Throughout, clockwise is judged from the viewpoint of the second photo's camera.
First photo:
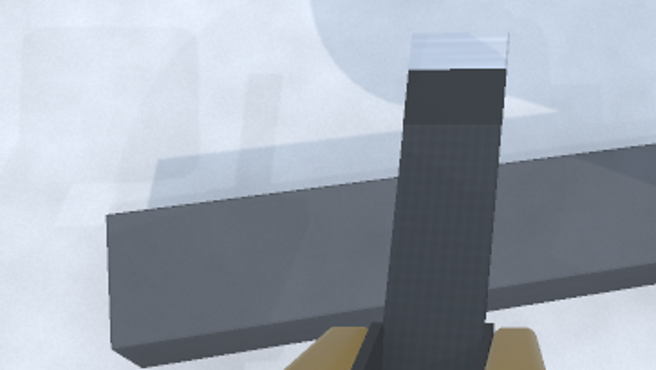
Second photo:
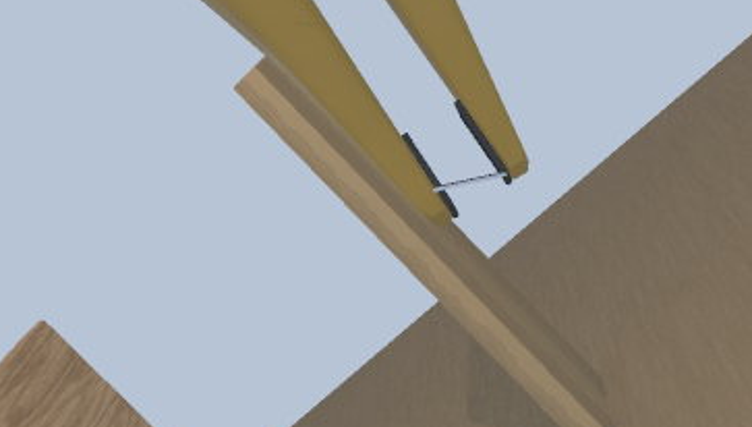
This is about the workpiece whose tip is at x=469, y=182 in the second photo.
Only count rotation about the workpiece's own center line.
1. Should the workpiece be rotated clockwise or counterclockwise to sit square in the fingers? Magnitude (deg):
Counterclockwise, 19.9°
